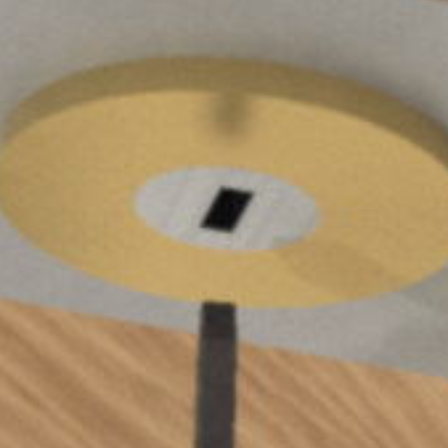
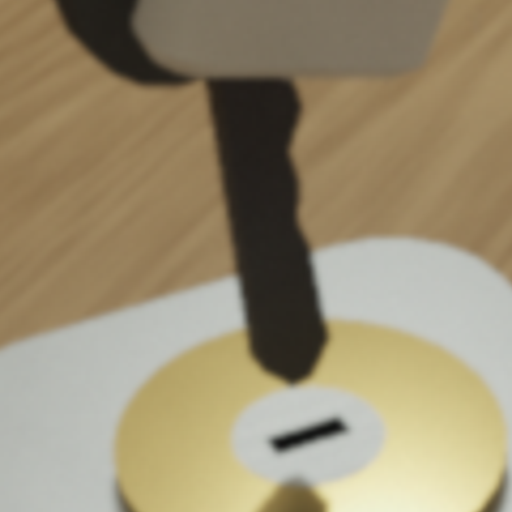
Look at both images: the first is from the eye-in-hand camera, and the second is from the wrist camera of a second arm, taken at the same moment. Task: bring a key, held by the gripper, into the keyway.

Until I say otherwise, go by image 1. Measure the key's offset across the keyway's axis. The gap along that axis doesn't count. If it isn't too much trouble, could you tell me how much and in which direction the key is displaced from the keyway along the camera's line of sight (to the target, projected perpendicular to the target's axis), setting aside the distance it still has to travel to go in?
0.8 mm away from the camera
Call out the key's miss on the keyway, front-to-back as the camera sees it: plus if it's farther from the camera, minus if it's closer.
+0.8 mm
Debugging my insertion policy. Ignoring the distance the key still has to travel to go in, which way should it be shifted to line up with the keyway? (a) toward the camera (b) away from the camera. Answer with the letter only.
a
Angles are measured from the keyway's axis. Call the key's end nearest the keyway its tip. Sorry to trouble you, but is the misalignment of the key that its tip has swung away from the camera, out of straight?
No
